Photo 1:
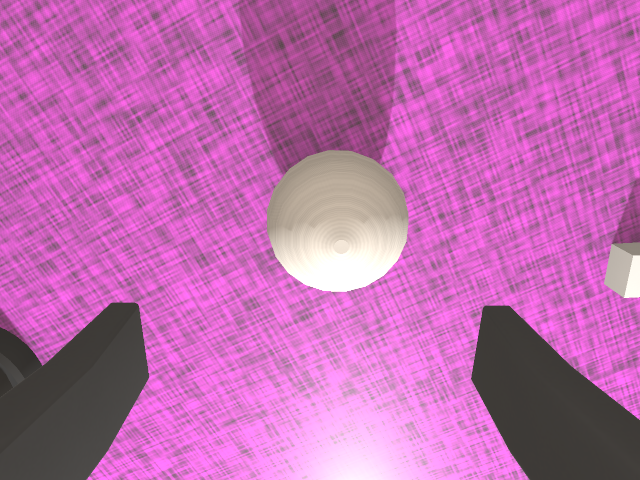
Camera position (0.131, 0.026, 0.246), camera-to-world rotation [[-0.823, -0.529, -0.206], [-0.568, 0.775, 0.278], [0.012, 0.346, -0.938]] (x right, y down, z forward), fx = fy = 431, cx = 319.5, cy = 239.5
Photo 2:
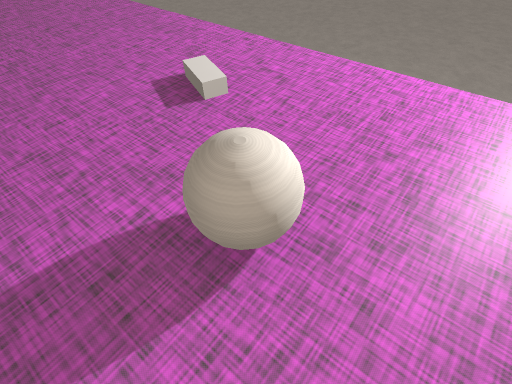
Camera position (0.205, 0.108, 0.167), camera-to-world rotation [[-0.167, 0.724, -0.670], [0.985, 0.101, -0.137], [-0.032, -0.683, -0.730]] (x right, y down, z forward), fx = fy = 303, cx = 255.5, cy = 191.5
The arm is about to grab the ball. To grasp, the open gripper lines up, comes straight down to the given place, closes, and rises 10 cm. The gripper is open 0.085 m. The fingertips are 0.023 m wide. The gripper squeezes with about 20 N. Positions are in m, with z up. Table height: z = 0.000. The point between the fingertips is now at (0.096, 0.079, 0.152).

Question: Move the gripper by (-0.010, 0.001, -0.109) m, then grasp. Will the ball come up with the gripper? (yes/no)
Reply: yes

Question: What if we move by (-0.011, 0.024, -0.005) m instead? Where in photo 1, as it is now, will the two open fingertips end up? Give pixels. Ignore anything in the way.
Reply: (146, 411) and (442, 412)

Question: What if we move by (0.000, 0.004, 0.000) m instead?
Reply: (137, 352) and (467, 354)
